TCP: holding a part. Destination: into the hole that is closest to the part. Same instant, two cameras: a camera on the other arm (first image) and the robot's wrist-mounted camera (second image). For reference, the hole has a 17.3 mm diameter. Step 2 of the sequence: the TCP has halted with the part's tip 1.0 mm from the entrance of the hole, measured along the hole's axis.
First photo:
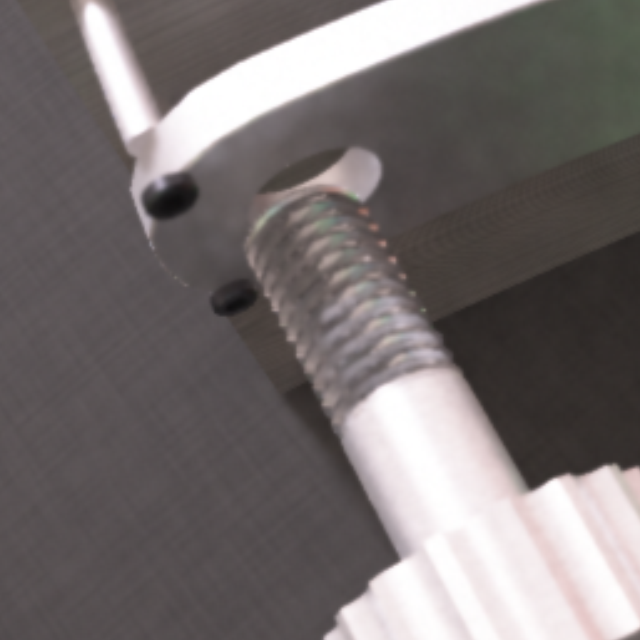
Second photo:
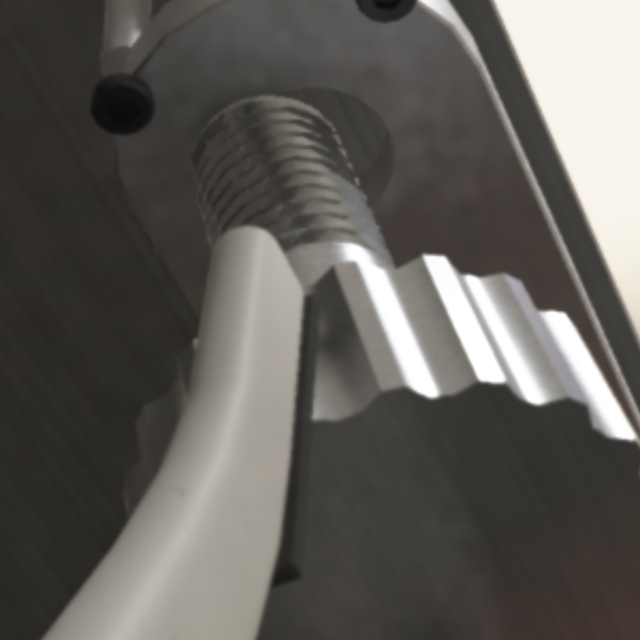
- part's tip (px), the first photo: (302, 226)
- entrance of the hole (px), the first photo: (315, 194)
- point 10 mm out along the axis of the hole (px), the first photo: (347, 259)
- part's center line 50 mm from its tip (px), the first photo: (491, 573)
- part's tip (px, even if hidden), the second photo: (265, 159)
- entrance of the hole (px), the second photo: (312, 161)
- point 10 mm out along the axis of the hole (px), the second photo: (318, 212)
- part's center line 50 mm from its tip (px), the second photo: (372, 467)
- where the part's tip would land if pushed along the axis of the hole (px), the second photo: (264, 154)
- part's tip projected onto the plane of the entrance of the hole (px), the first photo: (299, 219)
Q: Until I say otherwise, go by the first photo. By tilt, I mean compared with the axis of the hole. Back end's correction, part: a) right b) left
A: b
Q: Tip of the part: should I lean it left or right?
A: Right.
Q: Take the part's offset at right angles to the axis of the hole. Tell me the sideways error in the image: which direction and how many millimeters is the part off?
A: Left, 3.1 mm
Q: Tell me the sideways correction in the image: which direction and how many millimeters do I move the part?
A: Right, 3.1 mm
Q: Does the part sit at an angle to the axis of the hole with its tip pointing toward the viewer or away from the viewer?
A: away
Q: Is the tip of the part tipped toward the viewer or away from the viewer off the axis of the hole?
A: away
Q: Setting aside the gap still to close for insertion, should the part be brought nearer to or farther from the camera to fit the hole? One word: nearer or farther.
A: nearer
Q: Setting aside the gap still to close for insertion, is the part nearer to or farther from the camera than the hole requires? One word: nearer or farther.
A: farther
